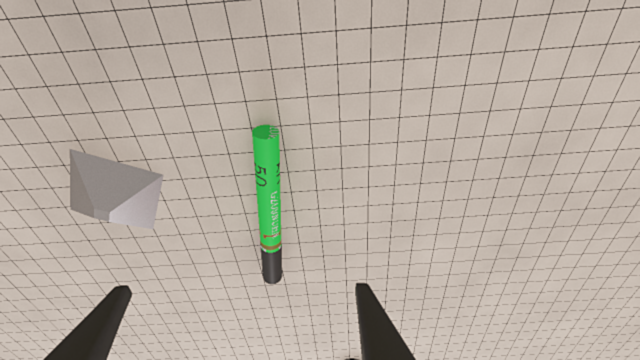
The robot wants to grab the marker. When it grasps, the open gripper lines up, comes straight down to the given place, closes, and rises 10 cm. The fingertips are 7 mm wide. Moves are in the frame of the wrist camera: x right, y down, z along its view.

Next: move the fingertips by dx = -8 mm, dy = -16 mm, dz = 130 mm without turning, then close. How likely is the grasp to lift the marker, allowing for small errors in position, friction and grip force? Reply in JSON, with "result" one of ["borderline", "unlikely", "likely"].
{"result": "borderline"}

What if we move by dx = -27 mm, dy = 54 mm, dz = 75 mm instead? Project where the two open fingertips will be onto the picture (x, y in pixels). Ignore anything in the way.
(150, 348) and (293, 346)

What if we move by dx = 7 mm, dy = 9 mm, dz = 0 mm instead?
(151, 316) and (375, 313)
